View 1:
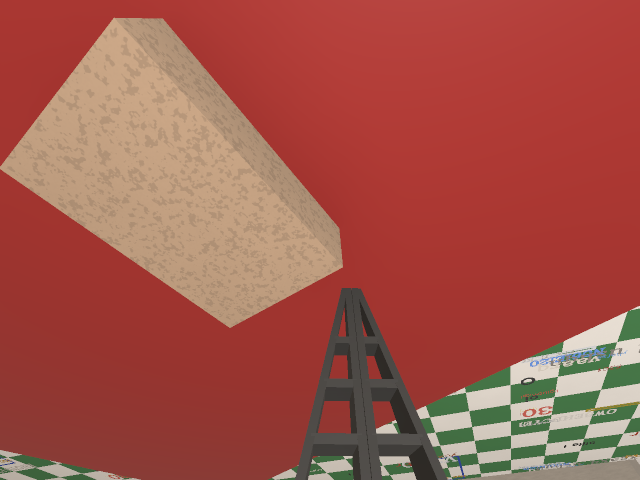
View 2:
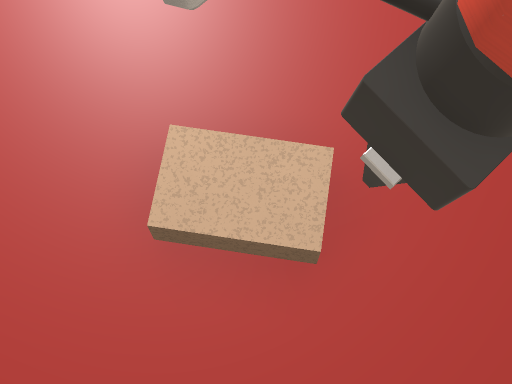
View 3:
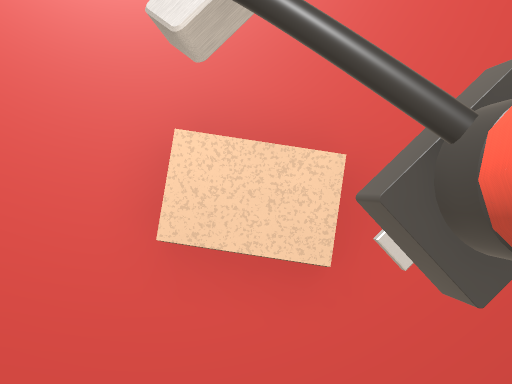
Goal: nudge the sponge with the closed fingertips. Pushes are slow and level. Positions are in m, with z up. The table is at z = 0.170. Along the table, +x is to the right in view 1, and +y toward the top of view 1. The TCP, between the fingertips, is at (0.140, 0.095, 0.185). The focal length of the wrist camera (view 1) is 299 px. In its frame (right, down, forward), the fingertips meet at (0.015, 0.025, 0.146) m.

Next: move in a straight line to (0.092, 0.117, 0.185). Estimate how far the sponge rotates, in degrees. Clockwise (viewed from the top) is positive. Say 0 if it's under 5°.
11

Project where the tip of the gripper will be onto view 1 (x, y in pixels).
(247, 256)

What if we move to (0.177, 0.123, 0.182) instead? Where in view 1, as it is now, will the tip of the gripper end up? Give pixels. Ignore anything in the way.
(438, 242)
